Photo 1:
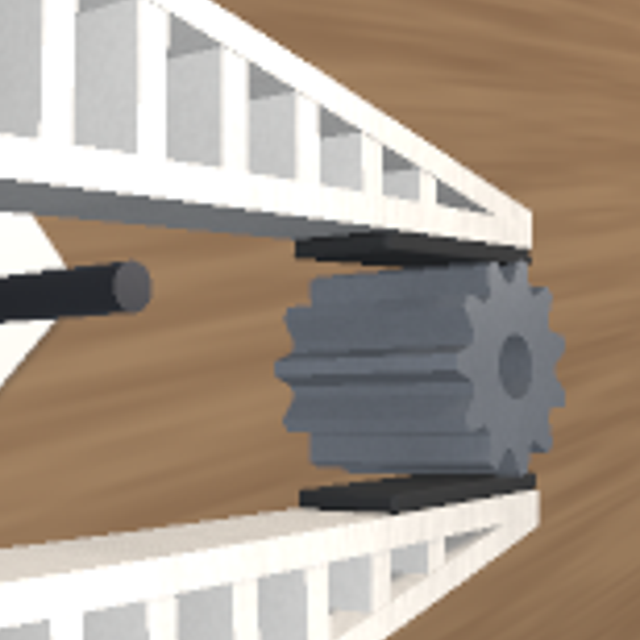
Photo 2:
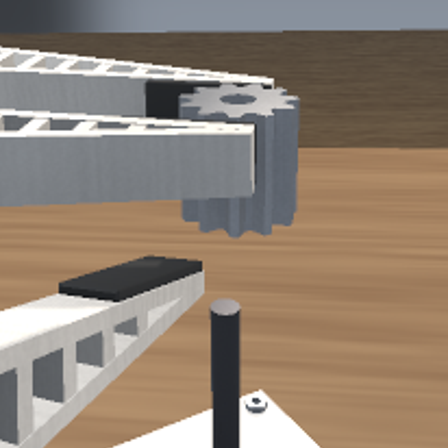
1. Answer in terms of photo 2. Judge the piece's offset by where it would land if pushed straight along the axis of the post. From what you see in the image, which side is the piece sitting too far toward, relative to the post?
The right

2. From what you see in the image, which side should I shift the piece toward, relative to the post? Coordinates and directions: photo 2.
The left

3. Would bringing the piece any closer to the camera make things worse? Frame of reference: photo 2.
Yes

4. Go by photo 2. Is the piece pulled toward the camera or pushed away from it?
pulled
